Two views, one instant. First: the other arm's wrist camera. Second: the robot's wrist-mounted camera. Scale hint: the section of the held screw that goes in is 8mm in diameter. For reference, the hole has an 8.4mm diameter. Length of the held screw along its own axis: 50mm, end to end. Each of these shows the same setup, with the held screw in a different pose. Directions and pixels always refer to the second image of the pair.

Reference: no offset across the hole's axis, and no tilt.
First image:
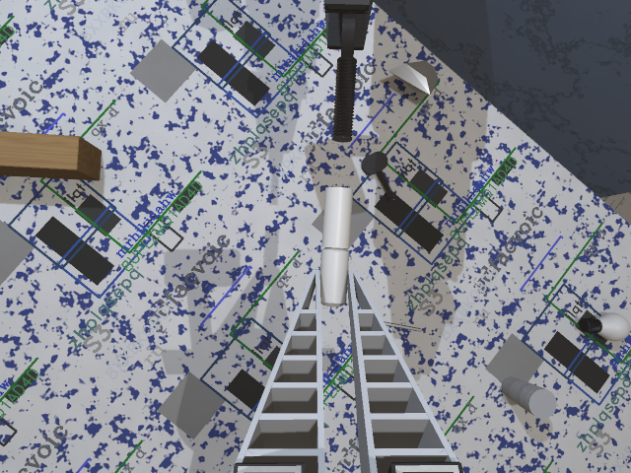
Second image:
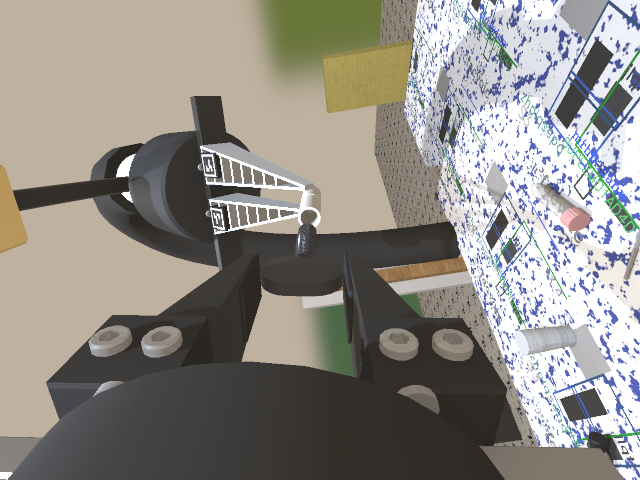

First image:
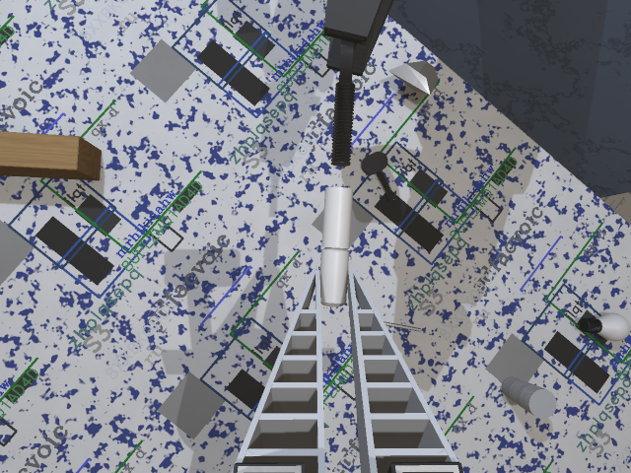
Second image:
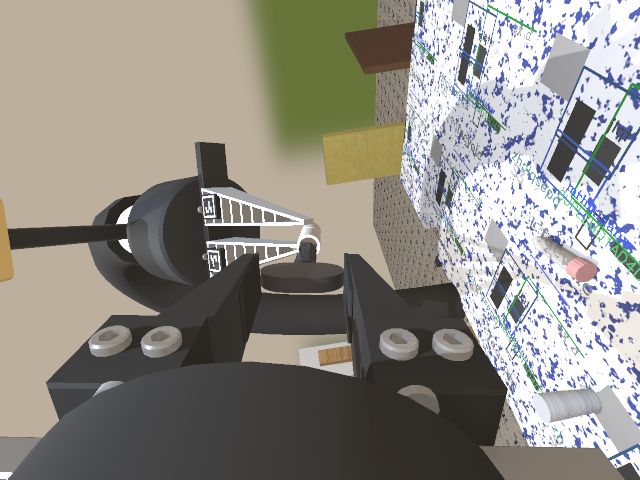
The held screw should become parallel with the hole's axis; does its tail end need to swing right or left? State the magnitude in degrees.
right, 0.1°
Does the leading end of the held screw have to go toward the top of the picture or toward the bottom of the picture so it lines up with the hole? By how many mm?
0.0 mm
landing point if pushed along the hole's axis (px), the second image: (308, 246)
